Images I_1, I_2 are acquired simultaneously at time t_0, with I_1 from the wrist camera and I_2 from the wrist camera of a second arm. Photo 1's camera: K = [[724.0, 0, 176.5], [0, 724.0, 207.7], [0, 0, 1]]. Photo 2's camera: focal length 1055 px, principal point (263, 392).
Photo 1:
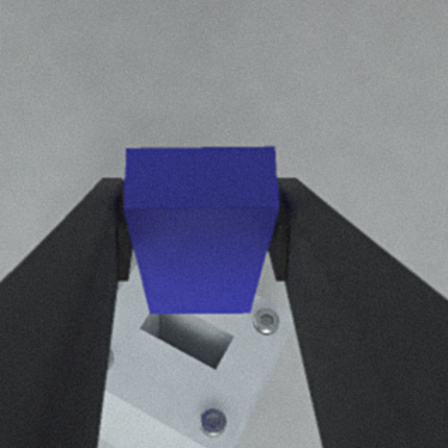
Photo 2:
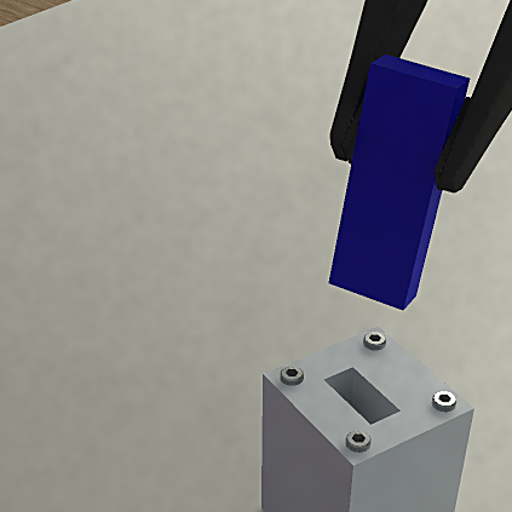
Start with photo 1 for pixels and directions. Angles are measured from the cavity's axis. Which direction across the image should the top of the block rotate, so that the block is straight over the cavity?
Right

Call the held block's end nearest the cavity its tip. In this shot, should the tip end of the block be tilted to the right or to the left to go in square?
It should be tilted to the left.

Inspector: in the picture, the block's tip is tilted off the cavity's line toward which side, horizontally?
Right

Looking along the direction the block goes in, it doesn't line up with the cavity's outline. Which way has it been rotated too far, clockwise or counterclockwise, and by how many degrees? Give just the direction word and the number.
counterclockwise 29

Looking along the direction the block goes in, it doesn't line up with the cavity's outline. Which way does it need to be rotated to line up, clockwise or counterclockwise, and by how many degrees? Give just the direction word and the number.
clockwise 29

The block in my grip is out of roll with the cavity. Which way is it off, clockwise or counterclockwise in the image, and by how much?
Counterclockwise, by 29°.

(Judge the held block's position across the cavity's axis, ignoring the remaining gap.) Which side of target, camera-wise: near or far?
Near.

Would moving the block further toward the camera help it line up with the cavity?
No

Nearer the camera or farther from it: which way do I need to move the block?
Farther from it.

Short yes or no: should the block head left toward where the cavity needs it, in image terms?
Yes

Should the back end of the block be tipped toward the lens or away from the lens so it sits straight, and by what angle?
Away from the lens, 9°
